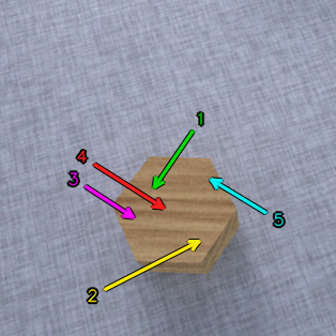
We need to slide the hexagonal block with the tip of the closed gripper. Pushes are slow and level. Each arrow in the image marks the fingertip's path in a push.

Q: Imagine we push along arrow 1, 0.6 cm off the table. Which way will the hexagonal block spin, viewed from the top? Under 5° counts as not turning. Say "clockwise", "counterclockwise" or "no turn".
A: counterclockwise

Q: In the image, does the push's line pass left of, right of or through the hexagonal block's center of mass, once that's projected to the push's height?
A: Left of it

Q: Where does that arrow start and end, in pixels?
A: From [192, 131] to [154, 187]
